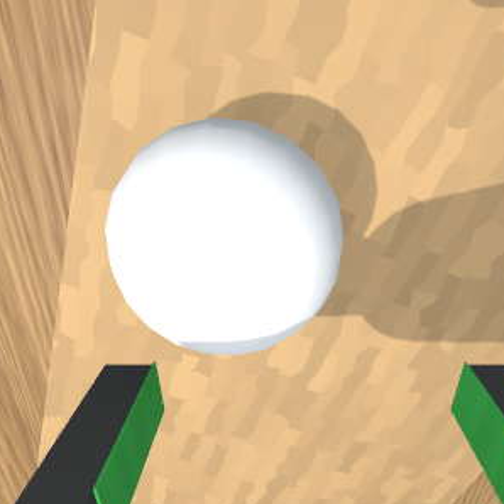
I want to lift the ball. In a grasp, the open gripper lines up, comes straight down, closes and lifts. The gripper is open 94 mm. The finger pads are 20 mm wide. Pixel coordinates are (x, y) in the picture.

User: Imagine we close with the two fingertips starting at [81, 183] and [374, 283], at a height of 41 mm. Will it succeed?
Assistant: Yes.
